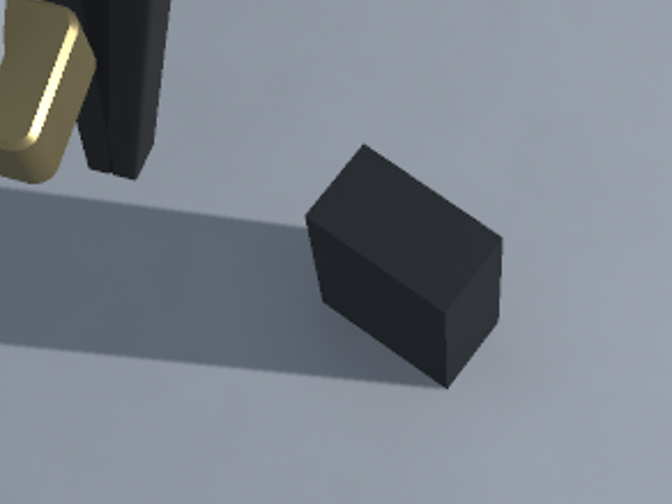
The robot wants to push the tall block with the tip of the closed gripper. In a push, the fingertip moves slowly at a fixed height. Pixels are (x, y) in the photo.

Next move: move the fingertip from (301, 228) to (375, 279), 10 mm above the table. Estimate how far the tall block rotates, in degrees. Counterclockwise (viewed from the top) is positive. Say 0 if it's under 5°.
0

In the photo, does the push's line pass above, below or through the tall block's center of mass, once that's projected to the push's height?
Through it
